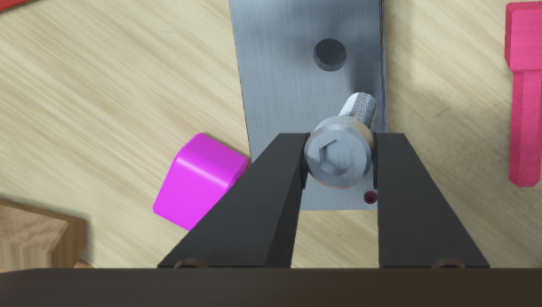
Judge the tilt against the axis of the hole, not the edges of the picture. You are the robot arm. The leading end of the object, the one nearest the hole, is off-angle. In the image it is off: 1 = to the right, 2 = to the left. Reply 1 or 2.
1

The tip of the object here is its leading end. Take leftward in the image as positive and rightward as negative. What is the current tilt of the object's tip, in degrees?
-6°

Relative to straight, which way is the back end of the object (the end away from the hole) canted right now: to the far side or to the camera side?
Camera side

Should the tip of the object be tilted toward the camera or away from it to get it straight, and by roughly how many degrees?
Toward the camera, 5°

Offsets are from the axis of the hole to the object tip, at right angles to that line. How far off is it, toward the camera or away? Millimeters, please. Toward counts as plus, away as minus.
-11 mm

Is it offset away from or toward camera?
Away

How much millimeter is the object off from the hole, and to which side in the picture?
13 mm to the right
